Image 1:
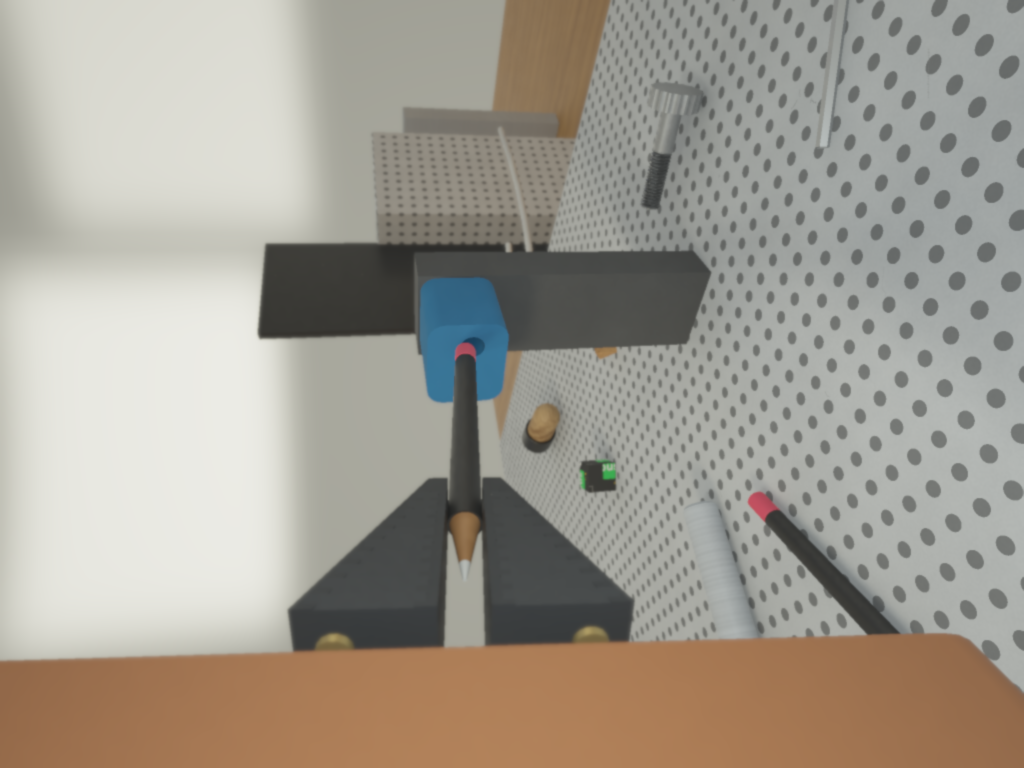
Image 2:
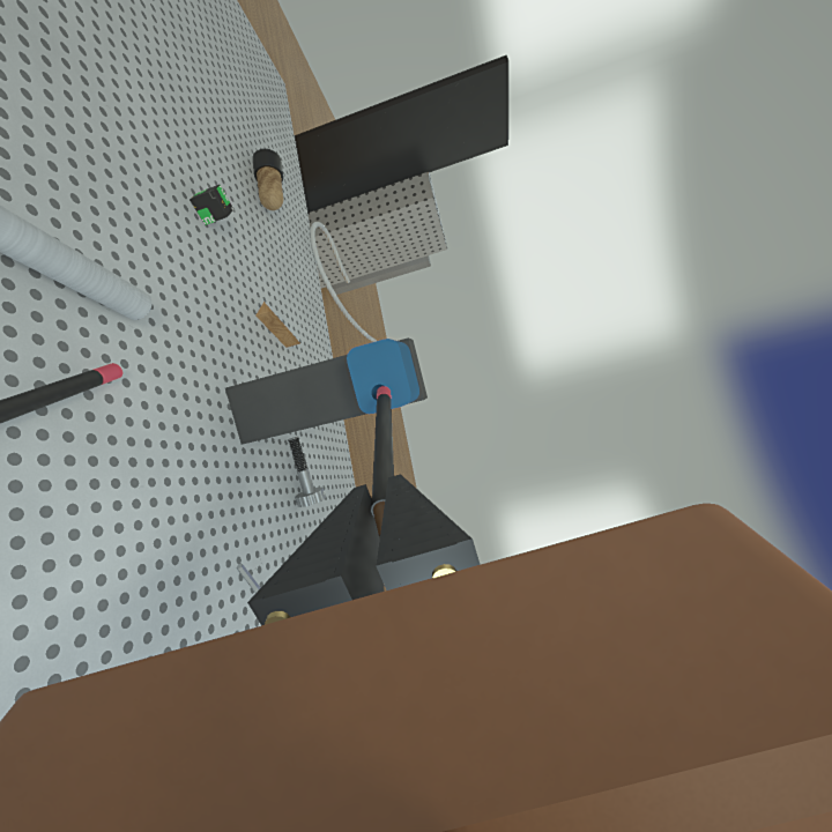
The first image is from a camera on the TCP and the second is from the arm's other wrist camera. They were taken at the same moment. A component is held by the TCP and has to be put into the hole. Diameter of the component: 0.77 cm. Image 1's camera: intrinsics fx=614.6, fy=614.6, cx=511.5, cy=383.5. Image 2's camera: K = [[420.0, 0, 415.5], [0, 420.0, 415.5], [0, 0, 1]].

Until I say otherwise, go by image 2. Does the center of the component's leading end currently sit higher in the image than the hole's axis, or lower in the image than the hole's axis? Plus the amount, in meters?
0.001 m higher
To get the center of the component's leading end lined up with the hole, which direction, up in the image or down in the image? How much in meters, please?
0.001 m down
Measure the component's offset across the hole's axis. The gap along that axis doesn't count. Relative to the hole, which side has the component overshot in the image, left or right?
Right
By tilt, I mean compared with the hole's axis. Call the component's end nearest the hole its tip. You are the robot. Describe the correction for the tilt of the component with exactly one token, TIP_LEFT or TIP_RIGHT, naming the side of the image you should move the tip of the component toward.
TIP_RIGHT
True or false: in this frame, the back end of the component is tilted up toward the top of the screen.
False
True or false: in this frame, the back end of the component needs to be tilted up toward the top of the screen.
True
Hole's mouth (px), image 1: (472, 347)
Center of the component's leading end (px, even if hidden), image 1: (465, 351)
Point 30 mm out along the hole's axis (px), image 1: (484, 398)
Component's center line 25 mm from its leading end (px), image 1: (465, 375)
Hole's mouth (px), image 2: (379, 392)
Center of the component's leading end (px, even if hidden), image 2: (383, 392)
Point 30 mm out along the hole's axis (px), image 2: (365, 396)
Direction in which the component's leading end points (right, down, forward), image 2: [-0.07, -0.38, 0.92]
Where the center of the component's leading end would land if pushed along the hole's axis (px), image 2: (385, 391)
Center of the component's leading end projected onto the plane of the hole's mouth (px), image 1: (464, 347)
